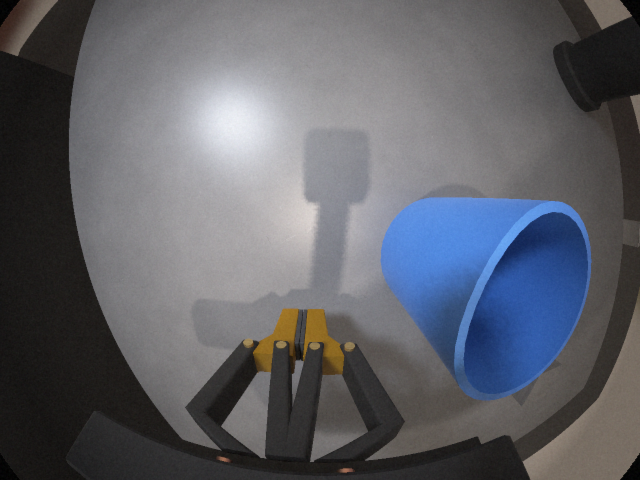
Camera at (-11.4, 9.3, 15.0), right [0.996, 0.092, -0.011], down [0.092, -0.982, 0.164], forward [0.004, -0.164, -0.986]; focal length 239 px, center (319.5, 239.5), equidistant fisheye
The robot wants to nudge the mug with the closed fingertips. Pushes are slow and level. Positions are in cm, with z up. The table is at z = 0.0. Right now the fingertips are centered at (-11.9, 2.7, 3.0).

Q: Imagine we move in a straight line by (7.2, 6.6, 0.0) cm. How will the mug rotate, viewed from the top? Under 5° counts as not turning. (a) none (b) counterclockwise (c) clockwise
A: c

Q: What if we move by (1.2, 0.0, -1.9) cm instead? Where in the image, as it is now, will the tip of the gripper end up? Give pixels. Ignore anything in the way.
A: (324, 306)

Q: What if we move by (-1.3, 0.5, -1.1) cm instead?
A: (283, 299)

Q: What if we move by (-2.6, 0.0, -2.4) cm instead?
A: (268, 296)

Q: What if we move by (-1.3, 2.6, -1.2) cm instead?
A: (286, 266)

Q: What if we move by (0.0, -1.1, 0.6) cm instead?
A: (301, 339)
